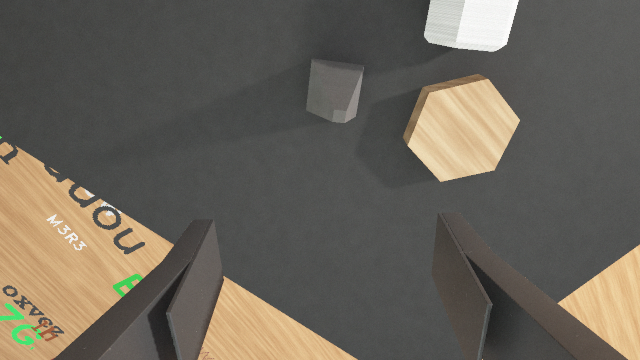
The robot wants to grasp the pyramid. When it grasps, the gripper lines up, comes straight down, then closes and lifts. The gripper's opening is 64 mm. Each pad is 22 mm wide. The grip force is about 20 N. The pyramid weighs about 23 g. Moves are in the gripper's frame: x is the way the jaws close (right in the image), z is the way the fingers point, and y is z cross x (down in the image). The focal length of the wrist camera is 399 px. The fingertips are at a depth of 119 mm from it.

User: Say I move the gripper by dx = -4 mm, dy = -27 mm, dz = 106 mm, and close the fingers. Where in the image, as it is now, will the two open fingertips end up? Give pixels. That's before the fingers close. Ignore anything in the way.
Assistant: (250, 86) and (375, 82)

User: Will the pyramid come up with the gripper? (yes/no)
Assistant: yes
